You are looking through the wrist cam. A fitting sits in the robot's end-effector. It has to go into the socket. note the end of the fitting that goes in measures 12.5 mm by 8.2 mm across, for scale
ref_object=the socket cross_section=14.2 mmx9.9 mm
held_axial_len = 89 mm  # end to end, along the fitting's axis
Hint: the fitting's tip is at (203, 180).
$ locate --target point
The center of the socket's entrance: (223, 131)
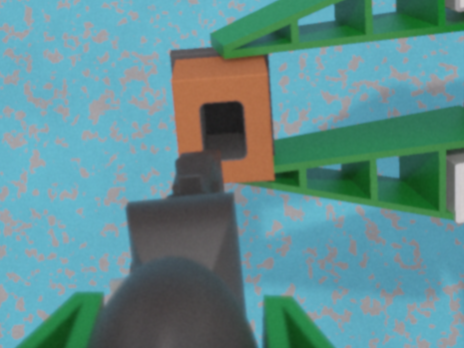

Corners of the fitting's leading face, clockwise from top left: (180, 153), (219, 149), (225, 207), (187, 210)
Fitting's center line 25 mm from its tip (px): (197, 226)
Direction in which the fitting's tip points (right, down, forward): [0.03, -0.12, 0.99]
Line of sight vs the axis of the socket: 20°
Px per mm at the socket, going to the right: 4.3
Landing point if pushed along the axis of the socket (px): (205, 135)
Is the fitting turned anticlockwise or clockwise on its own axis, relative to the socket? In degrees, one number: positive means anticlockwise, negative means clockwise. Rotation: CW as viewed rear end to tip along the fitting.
1
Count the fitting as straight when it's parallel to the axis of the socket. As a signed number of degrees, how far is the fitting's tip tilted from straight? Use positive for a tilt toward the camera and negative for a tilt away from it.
-7°
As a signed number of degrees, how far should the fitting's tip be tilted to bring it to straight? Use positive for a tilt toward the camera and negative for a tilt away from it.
+7°
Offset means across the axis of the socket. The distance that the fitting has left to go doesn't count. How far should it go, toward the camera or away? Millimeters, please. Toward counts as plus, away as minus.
+1.0 mm
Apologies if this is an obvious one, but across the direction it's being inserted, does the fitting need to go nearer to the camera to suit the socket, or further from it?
nearer
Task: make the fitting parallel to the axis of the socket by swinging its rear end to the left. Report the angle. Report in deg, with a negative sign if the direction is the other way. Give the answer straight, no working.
-1
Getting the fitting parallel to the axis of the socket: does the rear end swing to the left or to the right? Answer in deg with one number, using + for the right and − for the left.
1
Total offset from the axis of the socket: 4.2 mm
